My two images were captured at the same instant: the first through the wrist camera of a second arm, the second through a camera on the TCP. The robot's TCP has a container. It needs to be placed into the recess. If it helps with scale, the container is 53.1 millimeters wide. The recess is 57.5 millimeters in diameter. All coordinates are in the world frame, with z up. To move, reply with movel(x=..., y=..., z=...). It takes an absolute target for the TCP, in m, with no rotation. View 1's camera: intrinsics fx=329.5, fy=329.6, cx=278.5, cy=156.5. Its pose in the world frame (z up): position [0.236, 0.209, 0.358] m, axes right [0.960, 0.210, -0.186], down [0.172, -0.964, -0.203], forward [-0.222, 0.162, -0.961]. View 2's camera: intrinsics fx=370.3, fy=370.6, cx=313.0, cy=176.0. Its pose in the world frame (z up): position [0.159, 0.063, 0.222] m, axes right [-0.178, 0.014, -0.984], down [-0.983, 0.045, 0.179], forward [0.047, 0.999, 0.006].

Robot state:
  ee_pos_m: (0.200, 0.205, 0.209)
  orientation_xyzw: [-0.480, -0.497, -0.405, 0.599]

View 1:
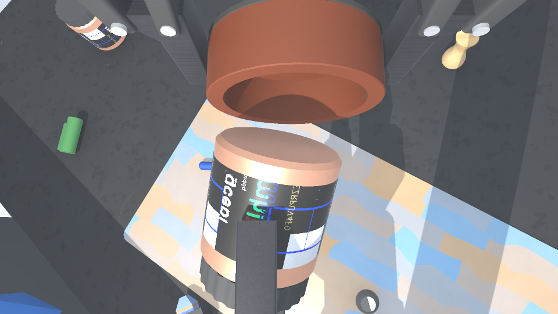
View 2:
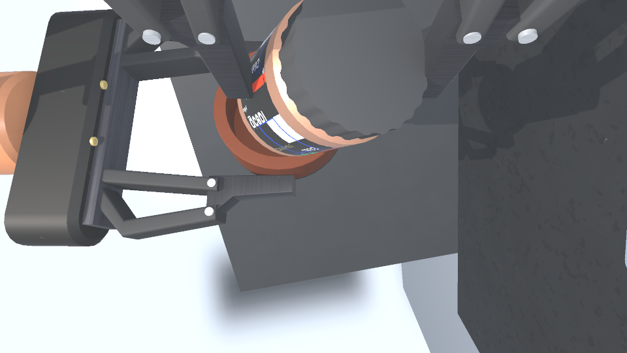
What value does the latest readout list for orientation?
[-0.480, -0.497, -0.405, 0.599]
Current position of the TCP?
(0.200, 0.205, 0.209)
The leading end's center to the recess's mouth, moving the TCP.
movel(x=0.204, y=0.221, z=0.215)
